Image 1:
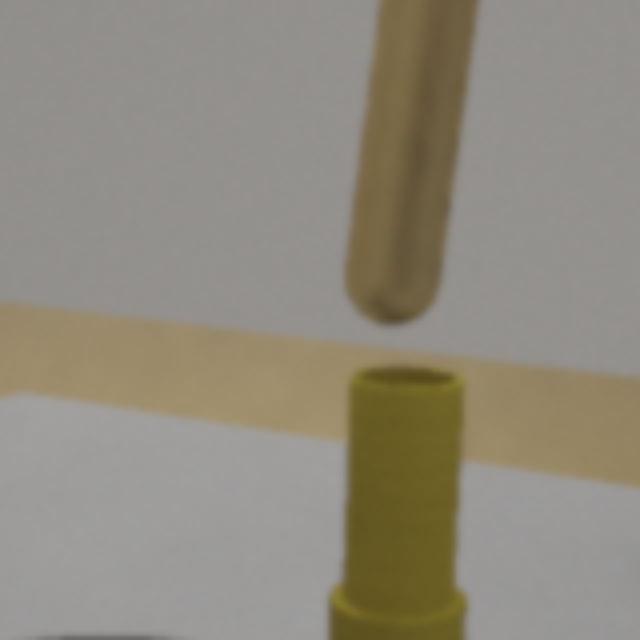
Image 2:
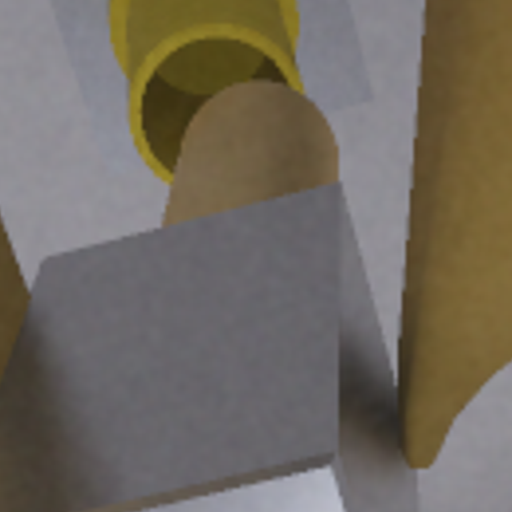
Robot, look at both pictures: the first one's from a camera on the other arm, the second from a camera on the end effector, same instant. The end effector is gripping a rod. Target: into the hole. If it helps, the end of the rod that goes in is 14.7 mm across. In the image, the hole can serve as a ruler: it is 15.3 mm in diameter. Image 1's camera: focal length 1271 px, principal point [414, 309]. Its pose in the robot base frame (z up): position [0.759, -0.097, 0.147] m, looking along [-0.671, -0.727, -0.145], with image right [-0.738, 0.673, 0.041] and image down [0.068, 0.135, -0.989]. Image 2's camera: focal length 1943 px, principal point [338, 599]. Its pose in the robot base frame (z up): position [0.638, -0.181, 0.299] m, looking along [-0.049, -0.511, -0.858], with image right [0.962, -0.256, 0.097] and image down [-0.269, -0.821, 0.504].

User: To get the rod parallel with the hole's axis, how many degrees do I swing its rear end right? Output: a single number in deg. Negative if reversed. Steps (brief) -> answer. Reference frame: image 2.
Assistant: Leading end at [262, 139]
50 mm back along its center line: [236, 343]
If it were straight, that would be at [306, 344]
The difference has a component of 68.4 px left
At about 13.64 px/mm, that's 68.4 / 13.64 = 5.0 mm
Its rear end leans asin(5.0 / 50) = 6° that way, so its leading end points right
Answer: +6
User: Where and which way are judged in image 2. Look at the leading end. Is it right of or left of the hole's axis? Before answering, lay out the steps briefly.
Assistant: Leading end at [262, 139], hole at [218, 114]
Gap along the axis ≈ 8.0 mm
Pushed straight in, it lands at [257, 115]
Its miss has a component of 38.8 px right
Scale that way ≈ 10.11 px/mm
Offset = 38.8 / 10.11 = 3.8 mm
Answer: right
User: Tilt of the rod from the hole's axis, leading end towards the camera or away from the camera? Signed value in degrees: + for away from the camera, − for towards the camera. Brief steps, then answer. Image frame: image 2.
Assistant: Leading end at [262, 139]
50 mm back along its center line: [236, 343]
If it were straight, that would be at [306, 344]
The difference has a component of 12.7 px towards the camera
At about 12.66 px/mm, that's 12.7 / 12.66 = 1.0 mm
Its rear end leans asin(1.0 / 50) = 1° that way, so its leading end points away from the camera
Answer: +1
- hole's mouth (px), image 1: [407, 376]
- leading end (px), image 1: [386, 325]
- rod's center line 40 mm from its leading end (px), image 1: [421, 57]
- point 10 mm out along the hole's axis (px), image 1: [410, 311]
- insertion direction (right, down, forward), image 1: [-0.04, 0.99, 0.15]
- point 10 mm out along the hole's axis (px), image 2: [222, 145]
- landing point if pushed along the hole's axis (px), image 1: [384, 377]
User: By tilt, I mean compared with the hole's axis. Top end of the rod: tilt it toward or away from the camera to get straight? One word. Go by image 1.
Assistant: toward
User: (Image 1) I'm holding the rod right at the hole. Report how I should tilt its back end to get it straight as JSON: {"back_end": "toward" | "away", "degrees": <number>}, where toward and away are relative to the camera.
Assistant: {"back_end": "toward", "degrees": 2}
